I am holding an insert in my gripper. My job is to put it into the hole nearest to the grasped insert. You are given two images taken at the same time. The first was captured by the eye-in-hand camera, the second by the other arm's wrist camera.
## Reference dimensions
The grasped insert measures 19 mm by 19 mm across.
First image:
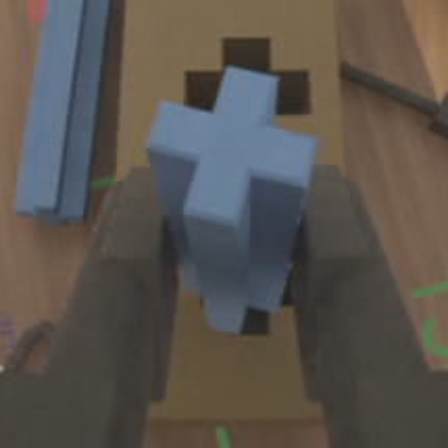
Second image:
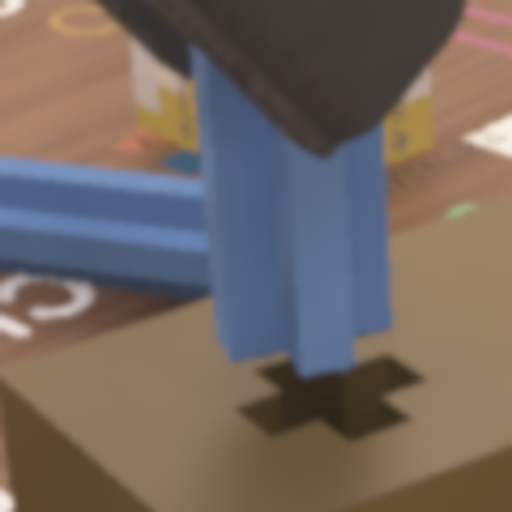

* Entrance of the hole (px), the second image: (330, 394)
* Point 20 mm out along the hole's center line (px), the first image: (251, 268)
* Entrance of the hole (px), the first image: (249, 287)
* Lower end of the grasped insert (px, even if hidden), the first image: (236, 288)
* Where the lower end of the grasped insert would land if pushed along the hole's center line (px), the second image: (306, 388)
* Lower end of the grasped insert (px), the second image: (304, 338)
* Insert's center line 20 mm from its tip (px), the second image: (293, 176)
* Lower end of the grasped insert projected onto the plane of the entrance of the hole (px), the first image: (236, 294)
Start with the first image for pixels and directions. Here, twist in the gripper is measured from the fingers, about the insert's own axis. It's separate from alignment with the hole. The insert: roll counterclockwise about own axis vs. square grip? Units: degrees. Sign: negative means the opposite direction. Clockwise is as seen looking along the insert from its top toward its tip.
-15
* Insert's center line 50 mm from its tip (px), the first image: (234, 231)
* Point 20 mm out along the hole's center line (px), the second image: (322, 236)
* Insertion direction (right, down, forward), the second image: [0.11, 0.82, 0.56]
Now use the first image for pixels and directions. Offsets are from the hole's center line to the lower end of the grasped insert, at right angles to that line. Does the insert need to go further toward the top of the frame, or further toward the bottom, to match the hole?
Further toward the top
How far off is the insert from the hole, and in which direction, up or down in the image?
1.4 mm down
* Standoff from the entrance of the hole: 6.6 mm
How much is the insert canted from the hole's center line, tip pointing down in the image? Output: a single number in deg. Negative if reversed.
0
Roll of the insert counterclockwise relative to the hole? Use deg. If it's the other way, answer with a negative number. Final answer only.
-15
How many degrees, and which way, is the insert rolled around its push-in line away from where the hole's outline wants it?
15° clockwise.
